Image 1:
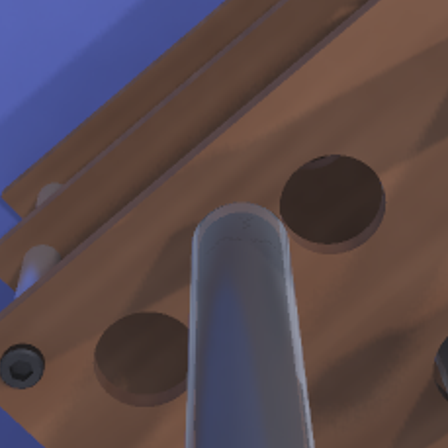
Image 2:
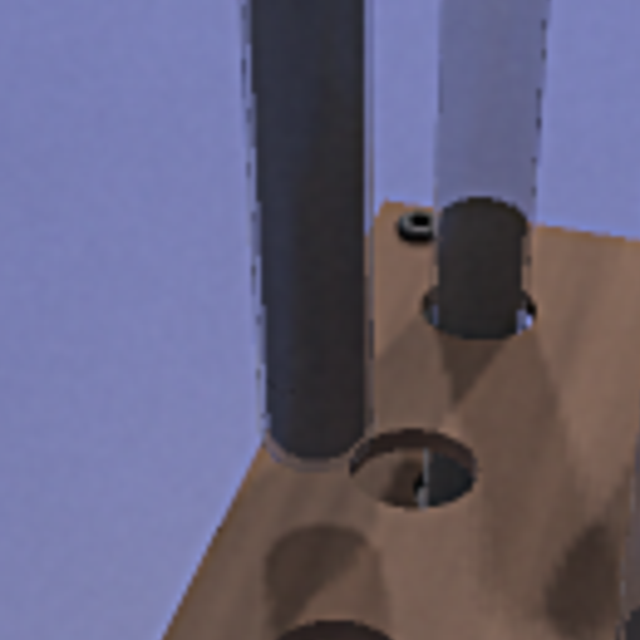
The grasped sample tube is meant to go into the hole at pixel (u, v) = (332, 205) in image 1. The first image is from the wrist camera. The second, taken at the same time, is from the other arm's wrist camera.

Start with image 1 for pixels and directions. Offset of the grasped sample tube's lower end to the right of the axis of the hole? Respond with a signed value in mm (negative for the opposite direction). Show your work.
Tip at (240, 242), hole at (332, 205)
Gap along the axis ≈ 8.1 mm
Pushed straight in, it lands at (235, 210)
Its miss has a component of 95.9 px to the left
Scale that way ≈ 8.96 px/mm
Offset = 95.9 / 8.96 = 10.7 mm
Answer: -10.7

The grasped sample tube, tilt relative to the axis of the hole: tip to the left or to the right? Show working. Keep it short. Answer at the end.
Tip at (240, 242)
30 mm back along its center line: (247, 411)
If it were straight, that would be at (261, 406)
The difference has a component of 14.3 px to the left
At about 12.18 px/mm, that's 14.3 / 12.18 = 1.2 mm
Its rear end leans asin(1.2 / 30) = 2° that way, so its tip points to the right
Answer: right
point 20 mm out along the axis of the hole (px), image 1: (359, 291)
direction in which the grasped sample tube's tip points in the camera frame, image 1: [-0.07, -0.24, 0.97]
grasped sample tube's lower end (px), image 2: (317, 439)
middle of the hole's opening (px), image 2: (414, 467)
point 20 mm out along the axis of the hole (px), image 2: (421, 288)
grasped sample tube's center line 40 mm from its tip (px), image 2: (306, 34)
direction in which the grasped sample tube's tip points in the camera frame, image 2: [-0.03, 0.78, 0.62]
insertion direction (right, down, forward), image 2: [-0.05, 0.80, 0.59]
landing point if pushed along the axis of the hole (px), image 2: (317, 510)

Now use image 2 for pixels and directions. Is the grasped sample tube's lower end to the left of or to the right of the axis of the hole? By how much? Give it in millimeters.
left, 8.8 mm

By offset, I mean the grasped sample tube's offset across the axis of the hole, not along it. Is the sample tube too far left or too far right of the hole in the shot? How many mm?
Left, 8.8 mm
